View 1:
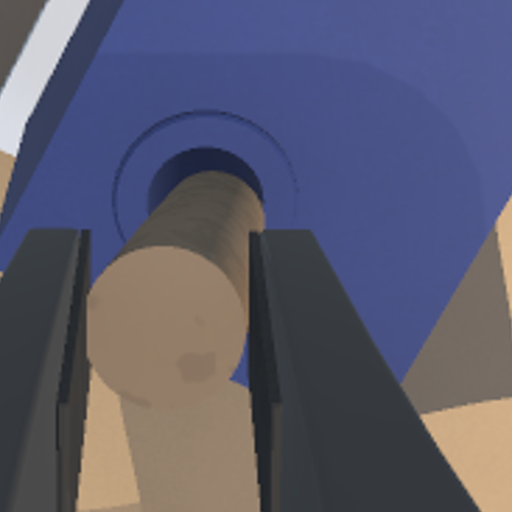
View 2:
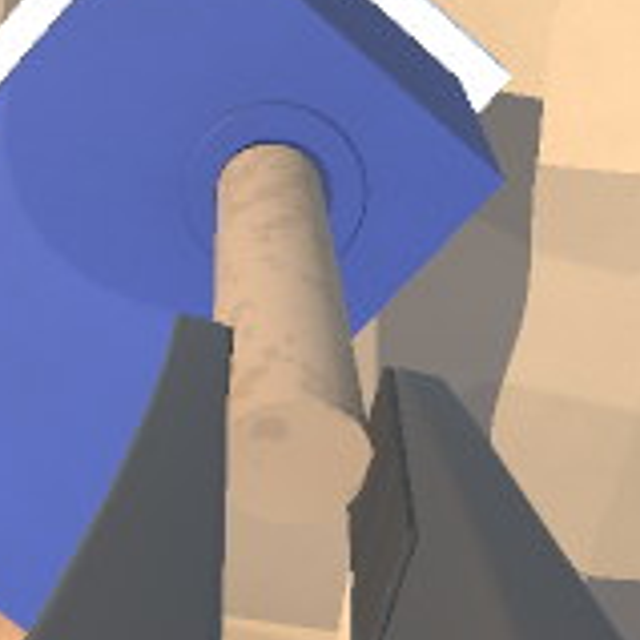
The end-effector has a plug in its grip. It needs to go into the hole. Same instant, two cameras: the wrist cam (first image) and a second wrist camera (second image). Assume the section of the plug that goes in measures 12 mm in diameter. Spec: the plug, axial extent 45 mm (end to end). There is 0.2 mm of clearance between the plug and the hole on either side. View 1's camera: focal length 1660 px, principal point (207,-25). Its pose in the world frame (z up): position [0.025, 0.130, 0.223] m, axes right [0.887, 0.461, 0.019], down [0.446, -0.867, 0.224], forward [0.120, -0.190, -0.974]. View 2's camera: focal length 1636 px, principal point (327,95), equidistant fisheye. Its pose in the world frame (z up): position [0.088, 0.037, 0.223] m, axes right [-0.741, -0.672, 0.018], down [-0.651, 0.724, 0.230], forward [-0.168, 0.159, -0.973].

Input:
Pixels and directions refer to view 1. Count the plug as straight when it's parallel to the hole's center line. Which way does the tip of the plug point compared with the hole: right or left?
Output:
Right
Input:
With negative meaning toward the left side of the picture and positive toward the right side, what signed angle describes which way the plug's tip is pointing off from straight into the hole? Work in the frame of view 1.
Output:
+6°
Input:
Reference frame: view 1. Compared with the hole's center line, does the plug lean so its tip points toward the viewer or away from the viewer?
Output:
away
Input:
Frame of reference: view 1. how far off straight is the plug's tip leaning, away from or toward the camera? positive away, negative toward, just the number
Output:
+11°
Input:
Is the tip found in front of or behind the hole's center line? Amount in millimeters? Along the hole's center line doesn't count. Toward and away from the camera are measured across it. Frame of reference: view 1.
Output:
behind, 1.2 mm
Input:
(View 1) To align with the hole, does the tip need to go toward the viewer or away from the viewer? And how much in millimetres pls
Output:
toward, 1.2 mm
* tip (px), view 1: (213,222)
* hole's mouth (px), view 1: (205,202)
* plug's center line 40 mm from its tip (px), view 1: (171,311)
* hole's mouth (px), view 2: (274,195)
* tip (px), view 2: (269,190)
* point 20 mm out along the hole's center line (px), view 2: (271,256)
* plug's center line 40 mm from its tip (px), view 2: (289,423)
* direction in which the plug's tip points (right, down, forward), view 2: [-0.07, -0.43, 0.90]
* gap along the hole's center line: 2.7 mm
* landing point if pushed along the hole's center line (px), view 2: (269,183)
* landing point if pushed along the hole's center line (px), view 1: (212,212)
